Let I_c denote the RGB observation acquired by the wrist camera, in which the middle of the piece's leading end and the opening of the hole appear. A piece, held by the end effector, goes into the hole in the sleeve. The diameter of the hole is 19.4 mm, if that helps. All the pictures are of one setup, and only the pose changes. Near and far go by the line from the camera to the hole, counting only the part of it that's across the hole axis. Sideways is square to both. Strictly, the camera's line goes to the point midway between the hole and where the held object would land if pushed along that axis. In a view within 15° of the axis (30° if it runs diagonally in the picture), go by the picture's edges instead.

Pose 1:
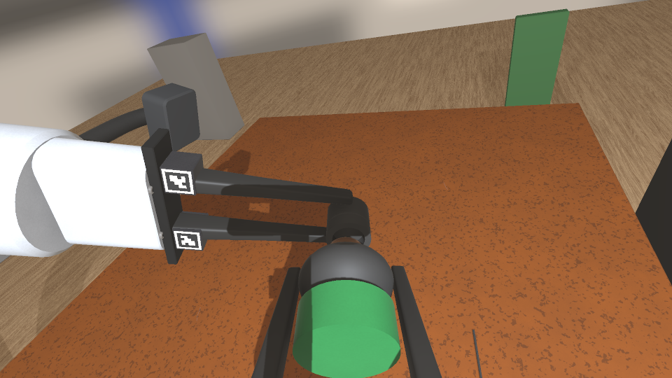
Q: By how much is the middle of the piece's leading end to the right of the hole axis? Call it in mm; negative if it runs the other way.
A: -1.7
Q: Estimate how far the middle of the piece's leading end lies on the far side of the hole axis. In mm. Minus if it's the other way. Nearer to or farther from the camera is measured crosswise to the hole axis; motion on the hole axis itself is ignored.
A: -8.5
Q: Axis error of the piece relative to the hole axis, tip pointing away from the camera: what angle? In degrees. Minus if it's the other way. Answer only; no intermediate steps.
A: 0.0
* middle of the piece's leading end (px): [345, 249]

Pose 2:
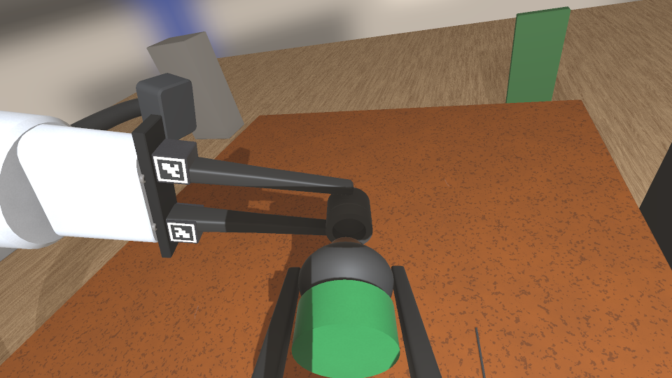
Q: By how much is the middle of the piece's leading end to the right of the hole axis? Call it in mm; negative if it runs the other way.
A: -1.9
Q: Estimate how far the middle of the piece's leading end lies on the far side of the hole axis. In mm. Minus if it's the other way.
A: 0.7
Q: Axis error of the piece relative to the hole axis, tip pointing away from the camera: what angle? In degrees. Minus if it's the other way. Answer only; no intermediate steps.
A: 0.1
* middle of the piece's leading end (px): [346, 249]

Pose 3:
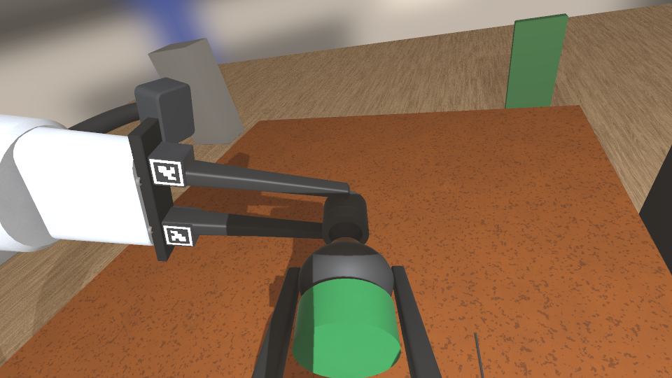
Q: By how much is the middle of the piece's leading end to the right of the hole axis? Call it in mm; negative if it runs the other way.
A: 0.1
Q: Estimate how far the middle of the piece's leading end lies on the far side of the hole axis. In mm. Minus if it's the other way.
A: 0.1
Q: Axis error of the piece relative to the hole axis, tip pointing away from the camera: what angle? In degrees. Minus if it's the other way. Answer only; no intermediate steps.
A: 0.0
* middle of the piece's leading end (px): [345, 249]

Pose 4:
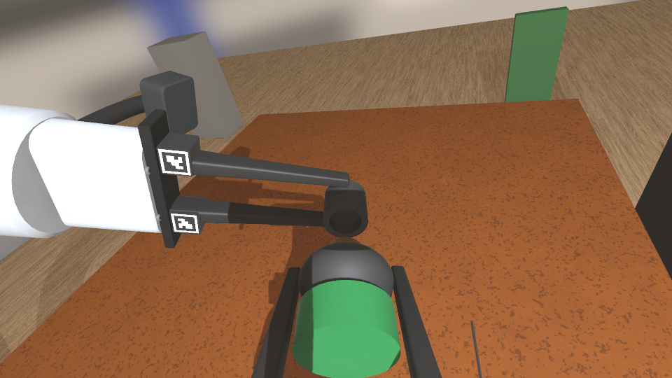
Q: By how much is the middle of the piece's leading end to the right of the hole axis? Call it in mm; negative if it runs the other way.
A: 0.0
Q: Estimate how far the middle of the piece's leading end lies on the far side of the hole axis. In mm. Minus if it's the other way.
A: 0.0
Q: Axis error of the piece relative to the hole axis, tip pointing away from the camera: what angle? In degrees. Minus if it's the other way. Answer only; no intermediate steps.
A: 0.0
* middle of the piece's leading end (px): [345, 249]

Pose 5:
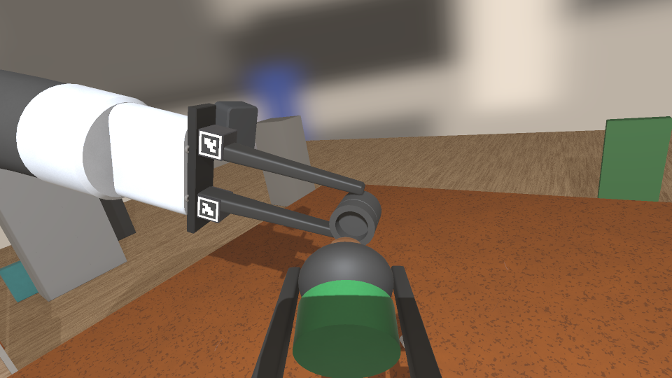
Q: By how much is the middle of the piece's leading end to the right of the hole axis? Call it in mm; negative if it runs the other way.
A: 2.7
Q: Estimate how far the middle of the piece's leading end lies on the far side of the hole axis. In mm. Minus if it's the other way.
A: 5.6
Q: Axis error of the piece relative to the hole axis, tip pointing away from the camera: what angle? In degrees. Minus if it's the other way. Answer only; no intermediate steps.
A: -9.4
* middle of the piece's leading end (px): [345, 249]

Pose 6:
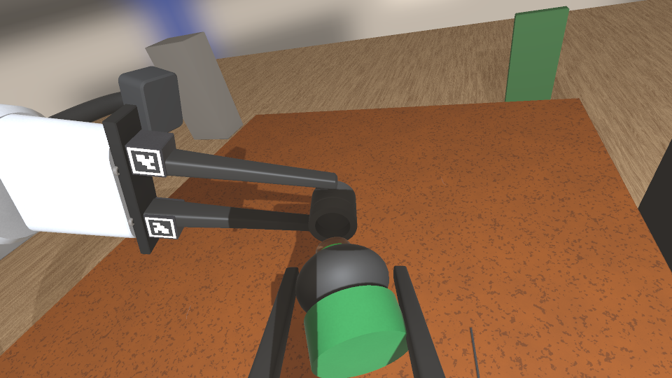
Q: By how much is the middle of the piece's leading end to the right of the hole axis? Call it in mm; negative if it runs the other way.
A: 0.5
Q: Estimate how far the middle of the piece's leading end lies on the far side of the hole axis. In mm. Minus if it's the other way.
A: 6.1
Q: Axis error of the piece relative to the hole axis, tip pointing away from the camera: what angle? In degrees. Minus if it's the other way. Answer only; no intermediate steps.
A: -5.8
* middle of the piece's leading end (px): [332, 248]

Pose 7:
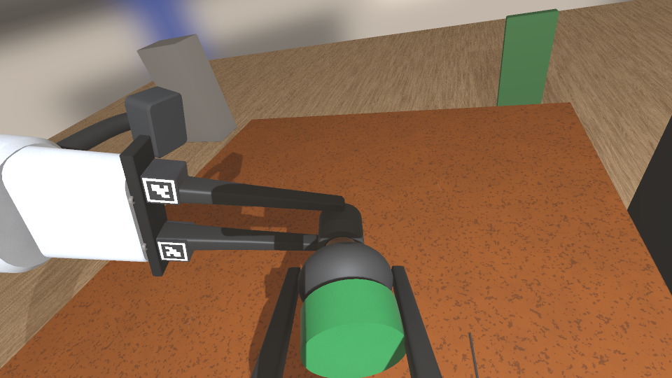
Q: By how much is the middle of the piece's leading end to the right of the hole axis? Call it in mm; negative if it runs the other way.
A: 0.0
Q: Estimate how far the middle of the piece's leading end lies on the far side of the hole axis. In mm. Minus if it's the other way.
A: -7.1
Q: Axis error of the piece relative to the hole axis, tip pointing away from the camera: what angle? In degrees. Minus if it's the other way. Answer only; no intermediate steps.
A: 0.2
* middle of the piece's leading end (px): [341, 249]

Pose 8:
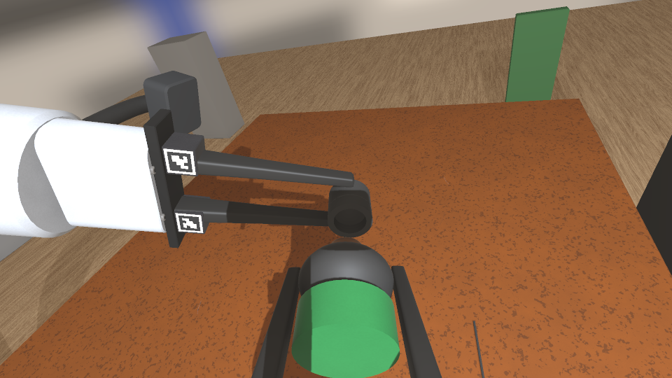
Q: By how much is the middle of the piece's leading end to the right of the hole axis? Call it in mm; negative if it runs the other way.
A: -2.5
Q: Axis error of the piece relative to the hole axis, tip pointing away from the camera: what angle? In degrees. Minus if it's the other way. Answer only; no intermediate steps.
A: 0.2
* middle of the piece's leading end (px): [346, 249]
